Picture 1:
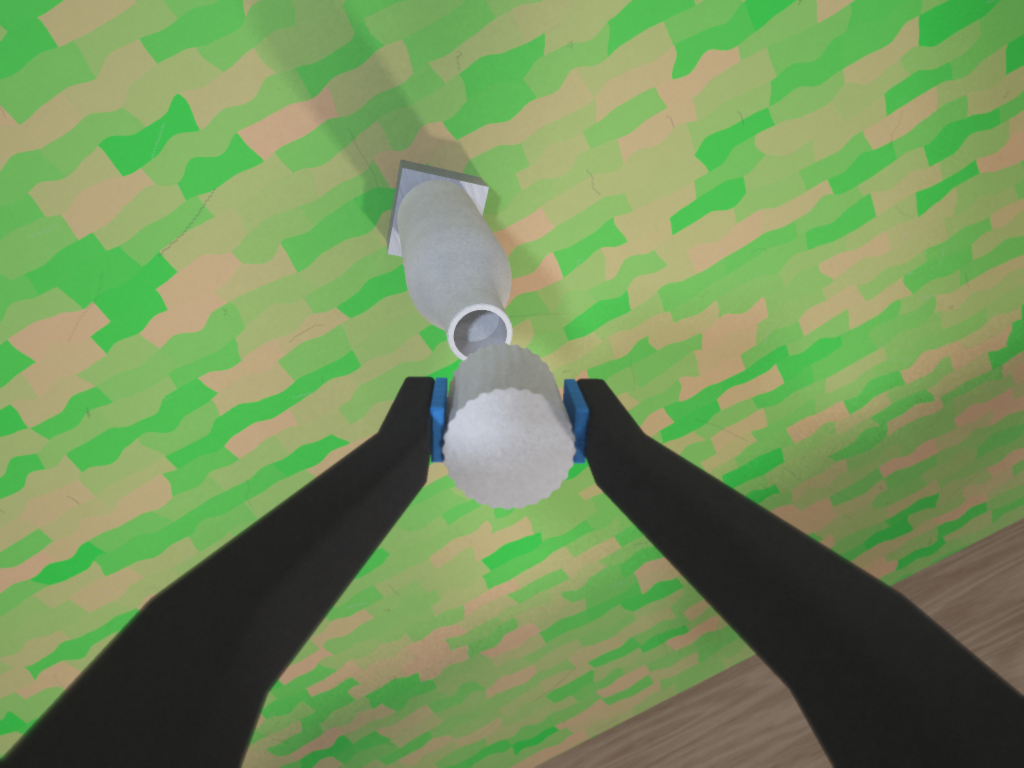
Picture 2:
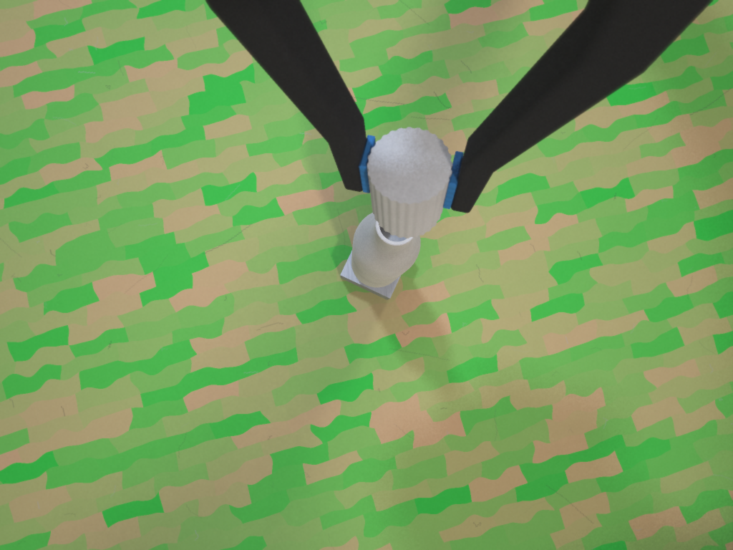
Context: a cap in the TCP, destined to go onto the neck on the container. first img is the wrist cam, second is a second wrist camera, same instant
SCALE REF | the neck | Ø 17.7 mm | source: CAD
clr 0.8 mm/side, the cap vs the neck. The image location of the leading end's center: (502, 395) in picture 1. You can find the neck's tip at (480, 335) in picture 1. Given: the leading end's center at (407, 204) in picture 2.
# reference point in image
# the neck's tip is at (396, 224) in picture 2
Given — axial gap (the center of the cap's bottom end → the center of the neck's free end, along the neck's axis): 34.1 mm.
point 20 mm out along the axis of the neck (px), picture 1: (492, 367)
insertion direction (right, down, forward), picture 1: [-0.18, -0.45, 0.87]
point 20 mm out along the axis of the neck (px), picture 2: (402, 213)
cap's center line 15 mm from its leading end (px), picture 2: (408, 185)
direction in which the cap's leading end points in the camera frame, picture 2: [0.07, 0.26, 0.96]
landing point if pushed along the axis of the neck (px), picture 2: (396, 224)
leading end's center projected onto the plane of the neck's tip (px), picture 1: (480, 335)
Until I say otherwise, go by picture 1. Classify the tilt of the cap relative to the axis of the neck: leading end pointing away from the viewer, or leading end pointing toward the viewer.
away
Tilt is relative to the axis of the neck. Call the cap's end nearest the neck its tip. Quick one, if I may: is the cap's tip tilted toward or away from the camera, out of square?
Away
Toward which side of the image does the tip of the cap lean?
Right
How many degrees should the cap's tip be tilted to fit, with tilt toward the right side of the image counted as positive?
-4.7°
